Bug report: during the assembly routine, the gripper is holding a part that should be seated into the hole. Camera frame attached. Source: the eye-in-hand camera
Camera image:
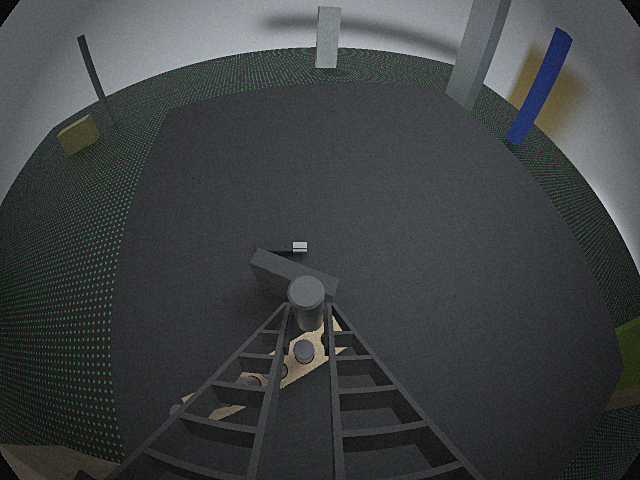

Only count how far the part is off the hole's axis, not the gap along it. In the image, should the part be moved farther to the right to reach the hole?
Yes

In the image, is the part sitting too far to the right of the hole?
No

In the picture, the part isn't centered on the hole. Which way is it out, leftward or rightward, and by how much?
Leftward, 14.9 mm

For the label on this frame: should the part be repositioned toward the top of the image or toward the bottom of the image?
Top

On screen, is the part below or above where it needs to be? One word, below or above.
below

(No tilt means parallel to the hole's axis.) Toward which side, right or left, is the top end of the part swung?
left

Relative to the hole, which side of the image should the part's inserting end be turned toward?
Left
